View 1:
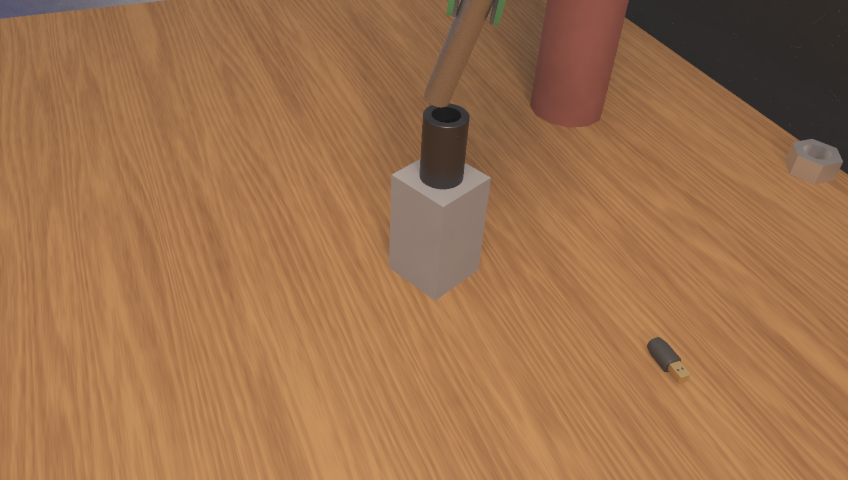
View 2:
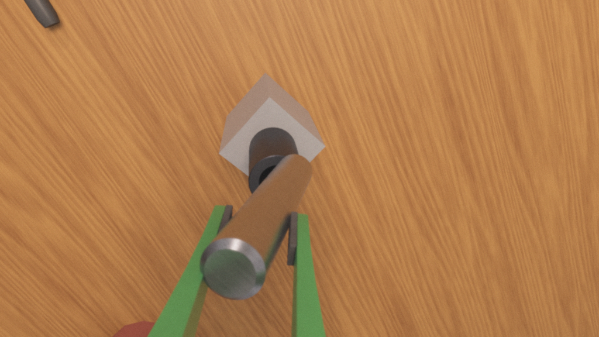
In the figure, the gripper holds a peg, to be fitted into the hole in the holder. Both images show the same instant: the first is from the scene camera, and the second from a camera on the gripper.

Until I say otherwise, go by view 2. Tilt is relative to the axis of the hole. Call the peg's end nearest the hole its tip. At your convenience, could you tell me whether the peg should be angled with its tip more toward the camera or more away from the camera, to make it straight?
Toward
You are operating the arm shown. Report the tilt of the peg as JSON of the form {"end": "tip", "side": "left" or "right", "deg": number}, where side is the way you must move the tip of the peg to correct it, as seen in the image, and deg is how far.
{"end": "tip", "side": "left", "deg": 13}
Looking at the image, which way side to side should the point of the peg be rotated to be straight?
Left
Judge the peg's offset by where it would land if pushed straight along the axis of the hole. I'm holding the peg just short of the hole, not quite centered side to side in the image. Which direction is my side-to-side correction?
Leftward.
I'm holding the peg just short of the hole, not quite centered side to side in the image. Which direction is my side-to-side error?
Rightward.
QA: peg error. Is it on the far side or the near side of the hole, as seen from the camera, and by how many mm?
Near side, 13 mm
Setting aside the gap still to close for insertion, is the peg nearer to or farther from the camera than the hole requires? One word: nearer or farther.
nearer
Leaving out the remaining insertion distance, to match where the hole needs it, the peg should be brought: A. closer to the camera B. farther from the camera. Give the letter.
B
